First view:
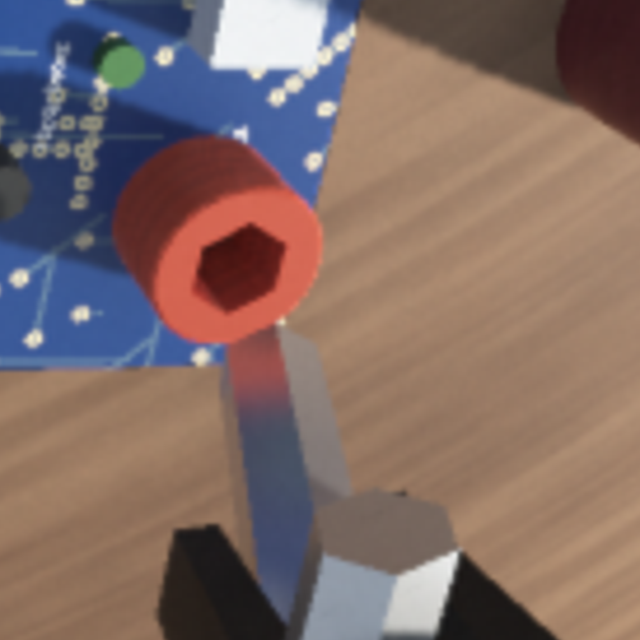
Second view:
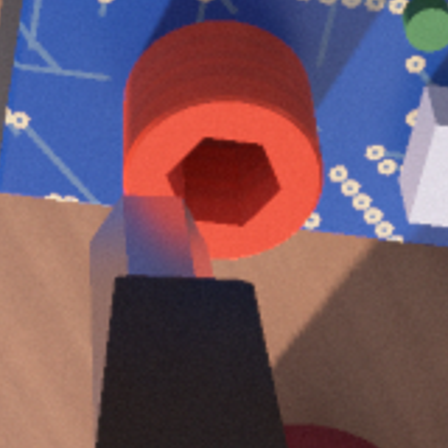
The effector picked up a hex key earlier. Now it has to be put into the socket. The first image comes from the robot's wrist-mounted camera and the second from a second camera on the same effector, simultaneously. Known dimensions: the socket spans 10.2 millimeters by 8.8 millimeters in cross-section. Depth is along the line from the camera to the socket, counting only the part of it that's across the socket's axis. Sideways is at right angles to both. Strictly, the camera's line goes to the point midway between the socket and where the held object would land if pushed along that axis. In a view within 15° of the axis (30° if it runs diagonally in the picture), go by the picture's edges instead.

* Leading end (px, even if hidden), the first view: (267, 363)
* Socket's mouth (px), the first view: (239, 269)
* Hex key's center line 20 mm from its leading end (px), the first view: (289, 483)
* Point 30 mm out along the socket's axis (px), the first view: (370, 435)
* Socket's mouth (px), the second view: (223, 182)
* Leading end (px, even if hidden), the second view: (148, 241)
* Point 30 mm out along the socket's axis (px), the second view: (242, 432)
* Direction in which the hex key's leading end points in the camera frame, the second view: [-0.09, -0.22, 0.97]
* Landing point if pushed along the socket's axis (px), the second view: (147, 187)
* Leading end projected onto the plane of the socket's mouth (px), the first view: (239, 325)
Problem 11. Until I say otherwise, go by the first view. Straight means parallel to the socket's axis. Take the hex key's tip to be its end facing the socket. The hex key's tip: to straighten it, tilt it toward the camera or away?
Toward, by 11°.
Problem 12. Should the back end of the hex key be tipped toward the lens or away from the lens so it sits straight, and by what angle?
Away from the lens, 11°
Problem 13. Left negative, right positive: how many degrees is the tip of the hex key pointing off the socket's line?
12°
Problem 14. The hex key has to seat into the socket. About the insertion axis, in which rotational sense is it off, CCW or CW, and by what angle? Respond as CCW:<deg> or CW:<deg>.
CCW:5
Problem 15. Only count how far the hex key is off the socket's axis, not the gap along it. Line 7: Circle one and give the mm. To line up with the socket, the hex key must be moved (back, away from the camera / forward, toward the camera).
Forward, toward the camera, 5.7 mm
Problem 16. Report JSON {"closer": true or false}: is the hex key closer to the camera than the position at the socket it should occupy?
{"closer": false}
